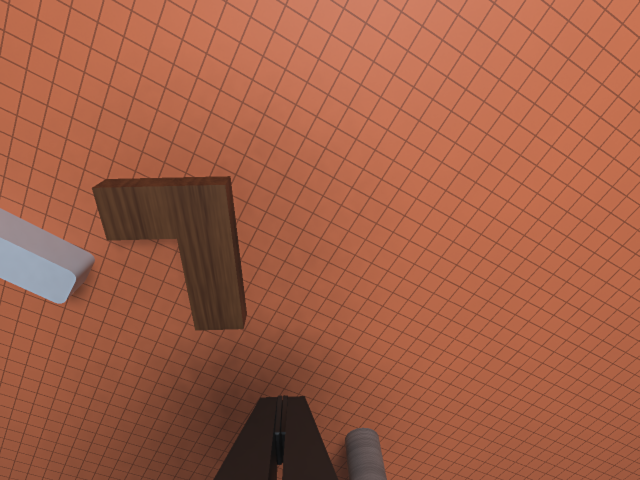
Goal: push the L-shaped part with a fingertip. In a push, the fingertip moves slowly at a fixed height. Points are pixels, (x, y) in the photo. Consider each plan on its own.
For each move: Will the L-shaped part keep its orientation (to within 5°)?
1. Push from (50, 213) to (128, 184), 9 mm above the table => No
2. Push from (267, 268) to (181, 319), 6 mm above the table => No
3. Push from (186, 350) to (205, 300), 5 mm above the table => No
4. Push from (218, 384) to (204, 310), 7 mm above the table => Yes
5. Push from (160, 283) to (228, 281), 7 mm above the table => No
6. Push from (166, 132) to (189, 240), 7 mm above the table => Yes
